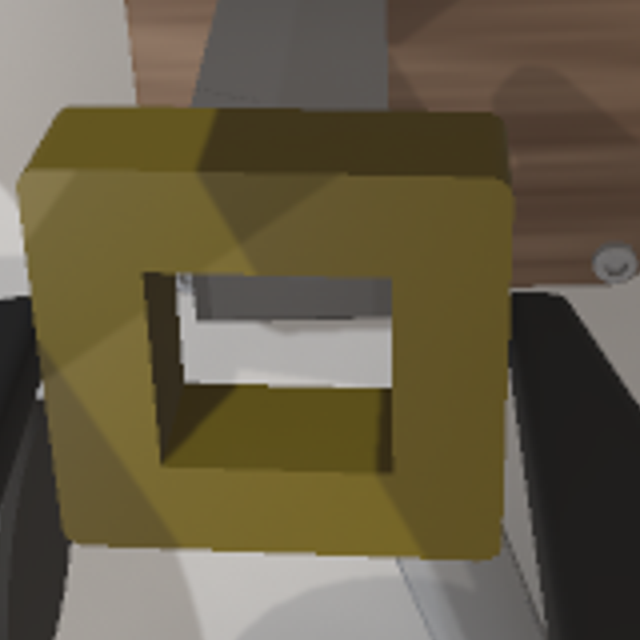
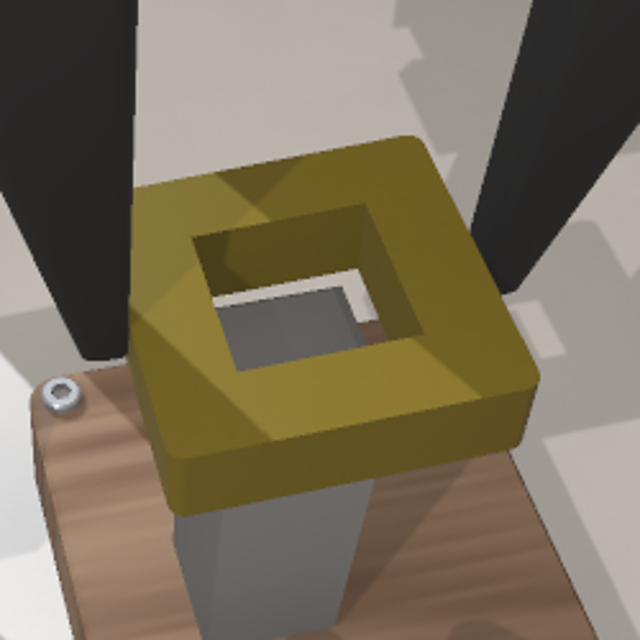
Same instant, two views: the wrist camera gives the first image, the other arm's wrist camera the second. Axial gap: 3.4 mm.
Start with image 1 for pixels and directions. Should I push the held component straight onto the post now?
Not yet. Tilt the held component's back end 3° to the right, pivoting on its leading end. Shift the held component 2.7 mm nearer to the camera. Then push it straight on.
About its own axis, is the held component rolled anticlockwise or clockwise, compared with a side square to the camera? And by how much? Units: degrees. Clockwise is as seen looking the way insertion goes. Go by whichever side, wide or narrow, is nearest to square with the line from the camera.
anticlockwise, 11°
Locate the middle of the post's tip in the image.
(288, 250)
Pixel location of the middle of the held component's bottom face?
(286, 296)
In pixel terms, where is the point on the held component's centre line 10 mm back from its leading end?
(272, 368)
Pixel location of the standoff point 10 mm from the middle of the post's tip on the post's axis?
(282, 319)
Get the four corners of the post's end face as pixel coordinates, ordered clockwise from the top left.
(198, 181), (369, 177), (374, 315), (212, 319)
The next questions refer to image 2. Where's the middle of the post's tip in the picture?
(290, 348)
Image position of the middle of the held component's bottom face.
(299, 348)
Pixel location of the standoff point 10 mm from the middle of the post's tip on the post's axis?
(299, 293)
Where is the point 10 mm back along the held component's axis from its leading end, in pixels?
(303, 290)
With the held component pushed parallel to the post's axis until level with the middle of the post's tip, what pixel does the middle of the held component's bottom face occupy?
(295, 366)
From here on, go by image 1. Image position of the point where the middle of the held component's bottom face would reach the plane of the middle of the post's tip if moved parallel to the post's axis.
(288, 274)
